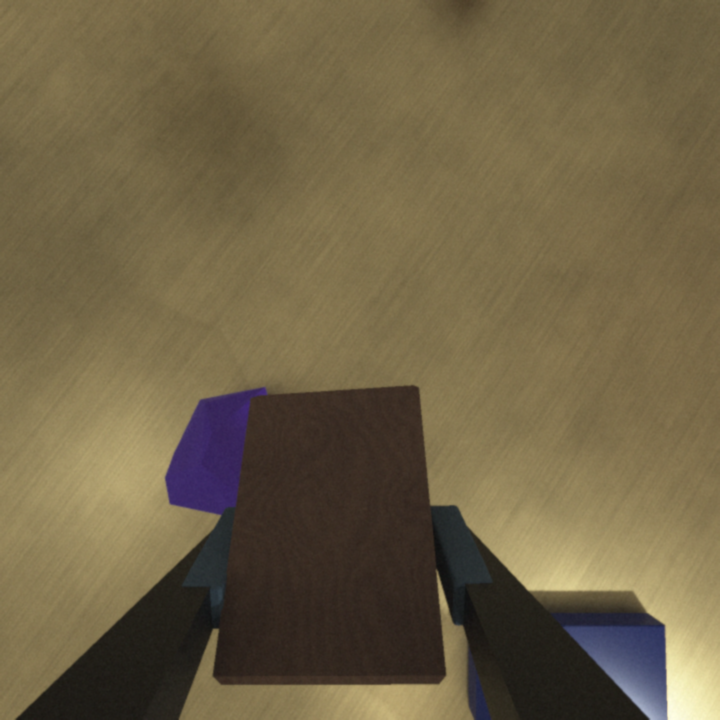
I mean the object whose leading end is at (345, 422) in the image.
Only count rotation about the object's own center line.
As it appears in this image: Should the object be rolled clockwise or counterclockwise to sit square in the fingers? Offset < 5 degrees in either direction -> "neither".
clockwise
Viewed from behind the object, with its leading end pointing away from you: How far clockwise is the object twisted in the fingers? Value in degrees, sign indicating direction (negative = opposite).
-7
